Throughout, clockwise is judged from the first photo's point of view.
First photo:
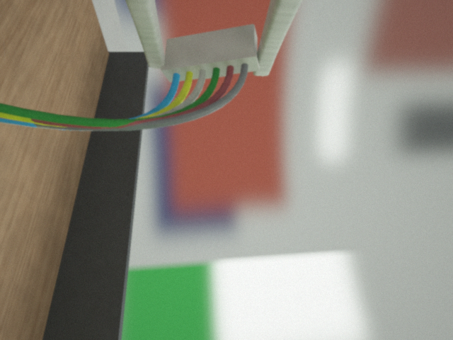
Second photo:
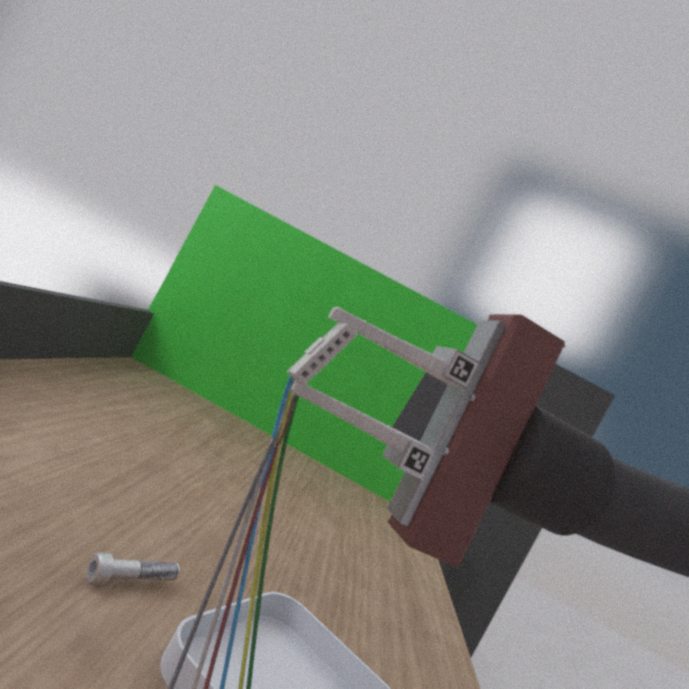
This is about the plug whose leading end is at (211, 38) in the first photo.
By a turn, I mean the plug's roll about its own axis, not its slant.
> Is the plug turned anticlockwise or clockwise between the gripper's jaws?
anticlockwise
